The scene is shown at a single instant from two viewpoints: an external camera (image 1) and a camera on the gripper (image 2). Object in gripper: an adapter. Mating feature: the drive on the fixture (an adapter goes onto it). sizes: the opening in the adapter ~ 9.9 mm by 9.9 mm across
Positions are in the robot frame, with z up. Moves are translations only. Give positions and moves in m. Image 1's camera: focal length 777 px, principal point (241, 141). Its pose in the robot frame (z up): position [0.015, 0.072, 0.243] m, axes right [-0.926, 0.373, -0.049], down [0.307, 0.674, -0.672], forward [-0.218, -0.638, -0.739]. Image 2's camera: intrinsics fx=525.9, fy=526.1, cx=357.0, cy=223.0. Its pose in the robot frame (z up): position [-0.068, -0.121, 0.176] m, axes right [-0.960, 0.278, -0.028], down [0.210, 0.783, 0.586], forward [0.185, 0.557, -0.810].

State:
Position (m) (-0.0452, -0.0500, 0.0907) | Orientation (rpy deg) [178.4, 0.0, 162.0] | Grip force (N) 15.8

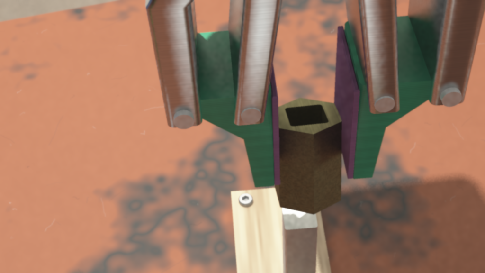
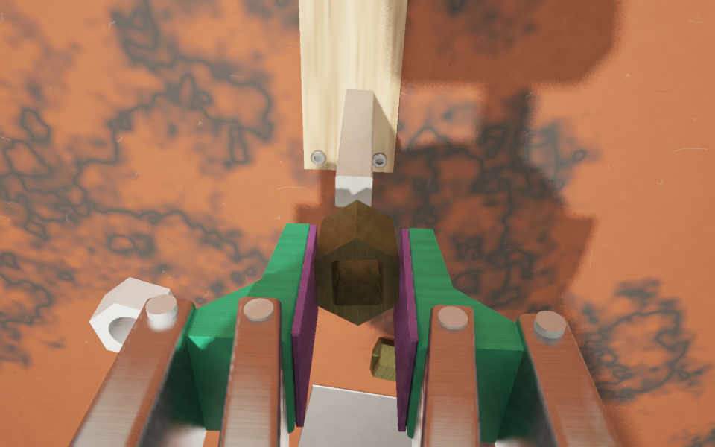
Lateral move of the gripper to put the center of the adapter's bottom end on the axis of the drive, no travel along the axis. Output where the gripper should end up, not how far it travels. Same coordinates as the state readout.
(-0.0448, -0.0541, 0.0907)
